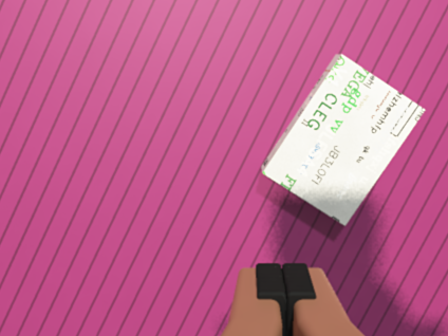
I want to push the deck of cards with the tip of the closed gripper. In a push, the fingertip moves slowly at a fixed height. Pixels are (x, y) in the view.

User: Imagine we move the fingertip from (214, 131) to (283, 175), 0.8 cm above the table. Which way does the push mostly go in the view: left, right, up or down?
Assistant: right

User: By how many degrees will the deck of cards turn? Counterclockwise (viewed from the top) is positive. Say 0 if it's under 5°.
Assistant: 24
